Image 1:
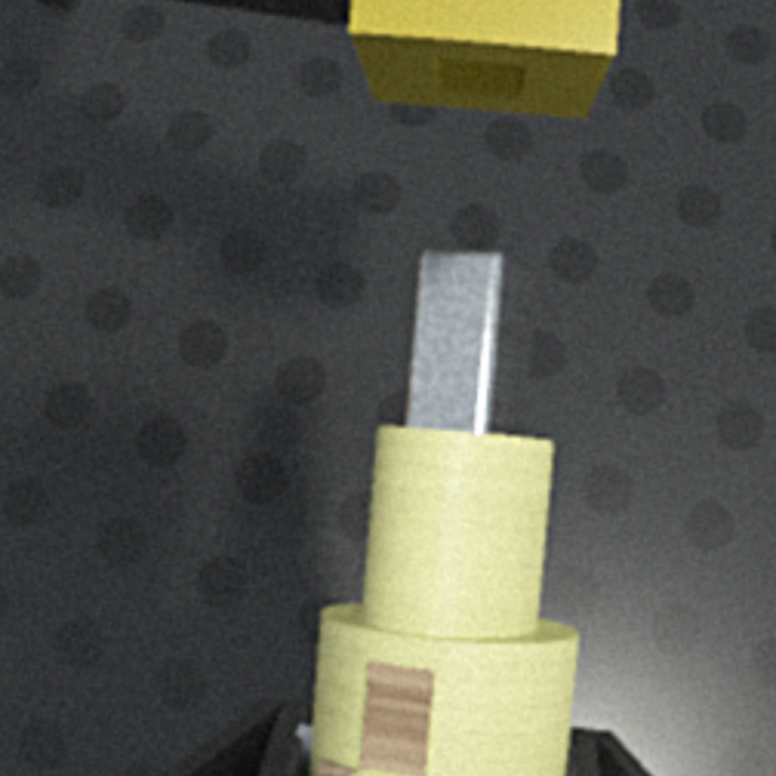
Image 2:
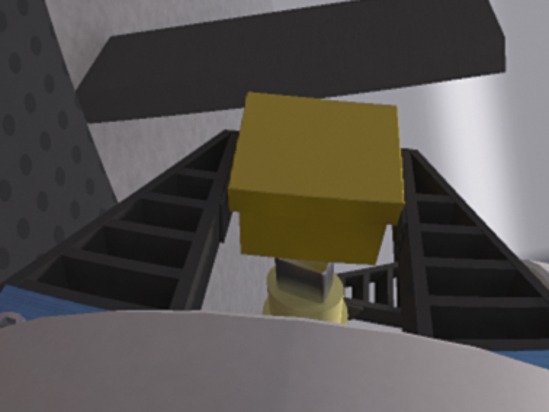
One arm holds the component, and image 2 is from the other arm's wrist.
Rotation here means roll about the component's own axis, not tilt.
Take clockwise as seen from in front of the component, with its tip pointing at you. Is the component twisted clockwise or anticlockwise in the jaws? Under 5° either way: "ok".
clockwise

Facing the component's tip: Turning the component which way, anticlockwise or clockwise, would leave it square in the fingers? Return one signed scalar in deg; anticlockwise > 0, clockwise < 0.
18

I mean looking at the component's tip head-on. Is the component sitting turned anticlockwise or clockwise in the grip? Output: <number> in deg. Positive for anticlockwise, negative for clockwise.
-18
